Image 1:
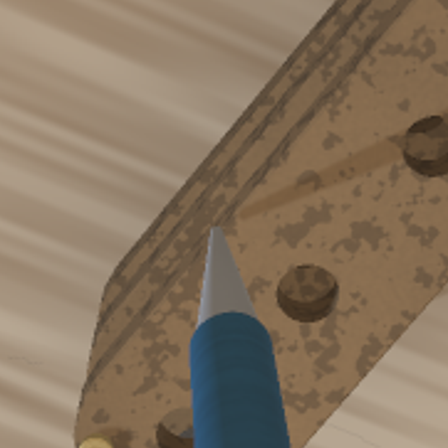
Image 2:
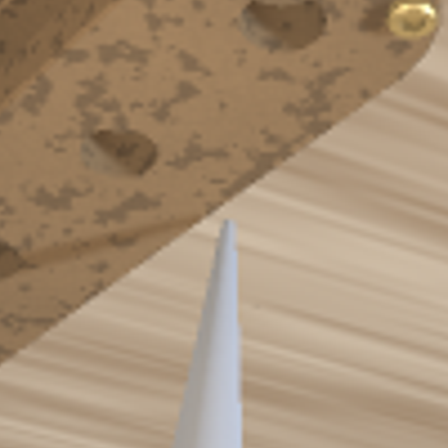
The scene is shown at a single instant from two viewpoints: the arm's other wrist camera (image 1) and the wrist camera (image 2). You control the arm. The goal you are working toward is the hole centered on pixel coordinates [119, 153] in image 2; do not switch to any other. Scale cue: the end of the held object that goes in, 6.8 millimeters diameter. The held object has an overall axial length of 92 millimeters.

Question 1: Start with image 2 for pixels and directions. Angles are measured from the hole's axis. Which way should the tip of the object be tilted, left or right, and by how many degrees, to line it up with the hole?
Left, 4 degrees
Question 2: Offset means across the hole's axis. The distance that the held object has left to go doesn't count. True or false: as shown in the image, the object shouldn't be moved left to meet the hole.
False
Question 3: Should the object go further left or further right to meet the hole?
left
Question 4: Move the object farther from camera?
No
